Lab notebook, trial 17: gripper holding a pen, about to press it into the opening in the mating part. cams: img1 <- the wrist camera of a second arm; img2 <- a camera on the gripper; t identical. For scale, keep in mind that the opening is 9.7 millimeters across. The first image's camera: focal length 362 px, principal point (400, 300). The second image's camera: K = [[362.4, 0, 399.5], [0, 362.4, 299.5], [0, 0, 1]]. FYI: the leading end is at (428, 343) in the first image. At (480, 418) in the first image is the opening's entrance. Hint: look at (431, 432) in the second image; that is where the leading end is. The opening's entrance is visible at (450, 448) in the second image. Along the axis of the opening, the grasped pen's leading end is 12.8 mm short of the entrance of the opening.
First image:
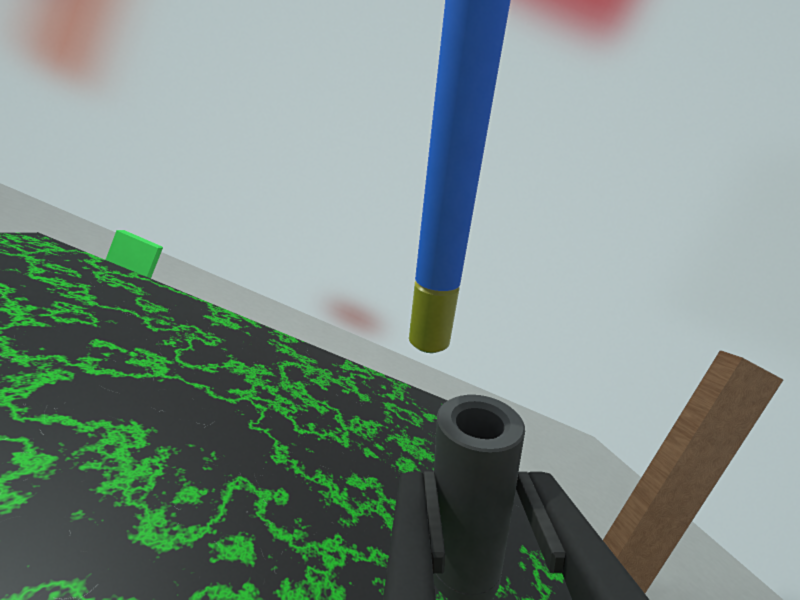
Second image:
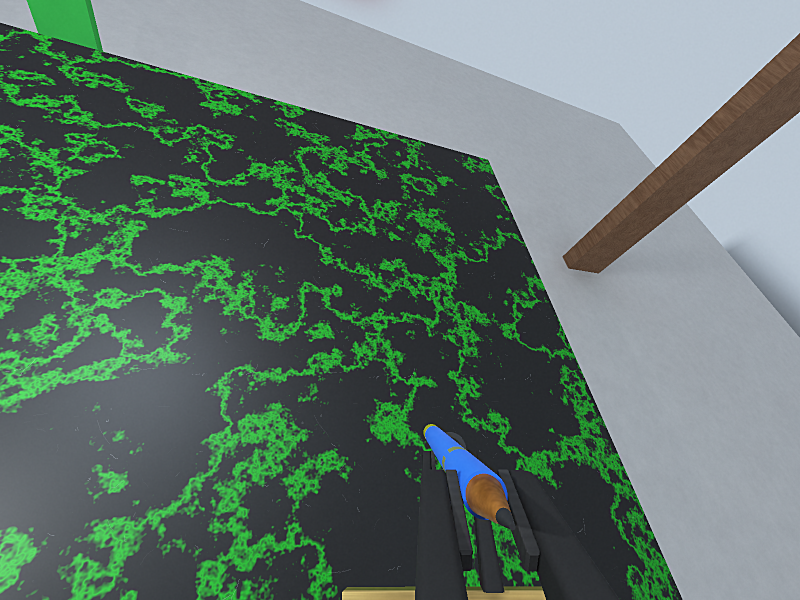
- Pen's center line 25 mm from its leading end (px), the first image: (445, 228)
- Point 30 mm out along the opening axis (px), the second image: (454, 446)
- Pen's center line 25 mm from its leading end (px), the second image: (435, 437)
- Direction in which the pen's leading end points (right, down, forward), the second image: [0.00, 0.26, 0.97]
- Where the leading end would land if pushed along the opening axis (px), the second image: (431, 434)
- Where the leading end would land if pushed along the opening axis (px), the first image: (426, 395)
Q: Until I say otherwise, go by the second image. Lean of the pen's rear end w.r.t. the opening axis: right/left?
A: Right
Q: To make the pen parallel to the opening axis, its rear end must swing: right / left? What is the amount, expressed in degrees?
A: 3.8° left
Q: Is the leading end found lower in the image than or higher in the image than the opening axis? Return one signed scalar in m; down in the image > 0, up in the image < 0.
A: -0.008
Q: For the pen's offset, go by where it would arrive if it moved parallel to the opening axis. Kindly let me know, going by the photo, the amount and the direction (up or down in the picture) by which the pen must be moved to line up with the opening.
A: Down, 8 mm
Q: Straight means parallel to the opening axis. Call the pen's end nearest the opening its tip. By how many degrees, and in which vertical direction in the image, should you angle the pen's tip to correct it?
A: 8.8° down
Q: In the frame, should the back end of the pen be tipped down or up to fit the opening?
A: up
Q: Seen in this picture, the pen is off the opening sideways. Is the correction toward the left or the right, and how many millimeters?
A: Toward the right, 11 mm
